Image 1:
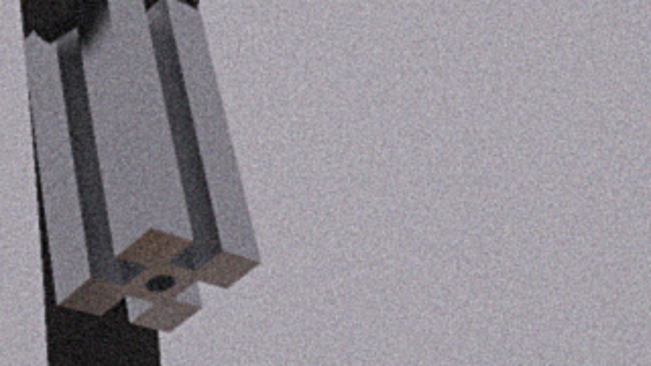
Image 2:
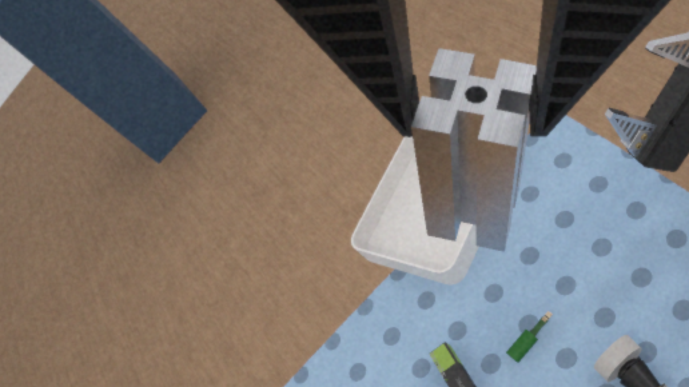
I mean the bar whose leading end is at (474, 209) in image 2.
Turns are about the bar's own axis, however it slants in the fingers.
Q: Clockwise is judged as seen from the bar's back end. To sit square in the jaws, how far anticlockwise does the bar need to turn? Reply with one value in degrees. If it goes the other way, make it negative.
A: +13
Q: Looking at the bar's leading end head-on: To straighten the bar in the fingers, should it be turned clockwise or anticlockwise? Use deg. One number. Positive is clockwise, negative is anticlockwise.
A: +13
